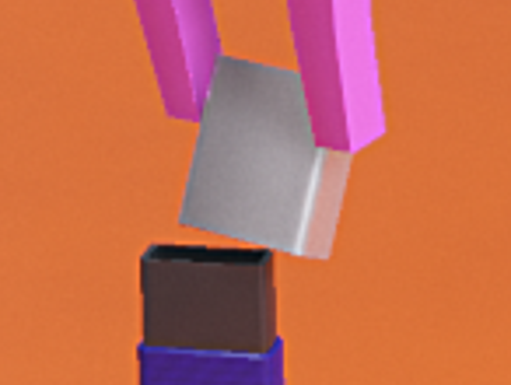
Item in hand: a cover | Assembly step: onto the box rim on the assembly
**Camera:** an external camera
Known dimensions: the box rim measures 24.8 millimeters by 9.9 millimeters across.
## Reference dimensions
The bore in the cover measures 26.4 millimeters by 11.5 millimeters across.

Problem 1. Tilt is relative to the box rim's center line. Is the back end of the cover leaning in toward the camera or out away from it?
away
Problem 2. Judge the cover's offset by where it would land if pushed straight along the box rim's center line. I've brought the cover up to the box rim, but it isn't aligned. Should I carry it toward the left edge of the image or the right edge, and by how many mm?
The left edge, 8.6 mm
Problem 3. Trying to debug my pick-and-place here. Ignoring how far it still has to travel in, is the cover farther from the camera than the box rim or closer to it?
Closer
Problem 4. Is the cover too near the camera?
Yes
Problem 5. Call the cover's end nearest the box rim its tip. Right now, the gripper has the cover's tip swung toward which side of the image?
Left
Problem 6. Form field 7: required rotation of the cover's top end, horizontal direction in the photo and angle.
Left, 15°
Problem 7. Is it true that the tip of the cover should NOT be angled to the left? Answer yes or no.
yes
